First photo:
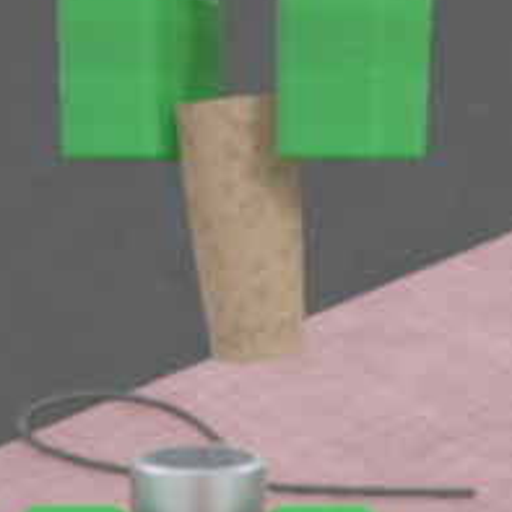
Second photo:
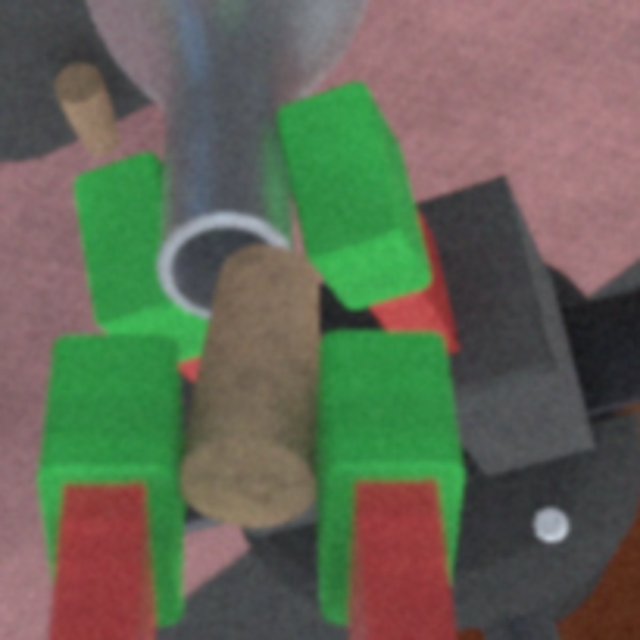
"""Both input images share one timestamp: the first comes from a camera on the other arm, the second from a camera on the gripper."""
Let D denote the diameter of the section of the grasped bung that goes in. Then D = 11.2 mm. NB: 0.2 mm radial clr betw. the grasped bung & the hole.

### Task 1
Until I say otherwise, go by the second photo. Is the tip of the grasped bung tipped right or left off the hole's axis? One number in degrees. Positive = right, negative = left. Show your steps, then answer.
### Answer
Tip at [268, 281]
20 mm back along its center line: [251, 438]
If it were straight, that would be at [272, 426]
The difference has a component of 20.6 px left
At about 11.37 px/mm, that's 20.6 / 11.37 = 1.8 mm
Its rear end leans asin(1.8 / 20) = 5° that way, so its tip points right
Answer: 5

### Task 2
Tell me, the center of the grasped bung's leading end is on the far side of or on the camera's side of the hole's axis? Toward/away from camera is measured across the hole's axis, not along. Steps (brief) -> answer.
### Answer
The second photo: tip at [268, 281], hole at [226, 271]
The first photo: tip at [258, 353], hole at [197, 457]
Let g be the gap along the axis, d the offset away from the second photo's camera, and s the offset to the right in the second photo
s ≈ 4.2 mm
In the second photo it looks 0.9 mm out along the axis: 0.63 g + 0.78 d - 0.02 s = 0.9
In the first photo it looks 10.8 mm out along the axis: 0.98 g - 0.19 d - 0.07 s = 10.8
Solving: g = 10.0 mm, d = -6.8 mm
Answer: camera's side

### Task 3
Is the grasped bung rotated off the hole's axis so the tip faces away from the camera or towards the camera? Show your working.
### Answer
Tip at [268, 281]
20 mm back along its center line: [251, 438]
If it were straight, that would be at [272, 426]
The difference has a component of 12.1 px away from the camera
At about 8.07 px/mm, that's 12.1 / 8.07 = 1.5 mm
Its rear end leans asin(1.5 / 20) = 4° that way, so its tip points towards the camera
Answer: towards

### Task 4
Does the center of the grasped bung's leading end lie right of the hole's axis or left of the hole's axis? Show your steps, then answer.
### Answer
Tip at [268, 281], hole at [226, 271]
Gap along the axis ≈ 10.0 mm
Pushed straight in, it lands at [267, 217]
Its miss has a component of 41.2 px right
Scale that way ≈ 9.79 px/mm
Offset = 41.2 / 9.79 = 4.2 mm
Answer: right
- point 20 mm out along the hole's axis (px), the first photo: [197, 258]
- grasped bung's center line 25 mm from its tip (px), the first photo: [233, 101]
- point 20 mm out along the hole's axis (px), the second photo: [226, 404]
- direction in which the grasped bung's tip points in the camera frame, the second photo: [0.09, -0.75, 0.65]
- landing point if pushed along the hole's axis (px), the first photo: [257, 447]

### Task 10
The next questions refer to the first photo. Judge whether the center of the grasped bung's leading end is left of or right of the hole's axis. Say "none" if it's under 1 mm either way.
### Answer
right
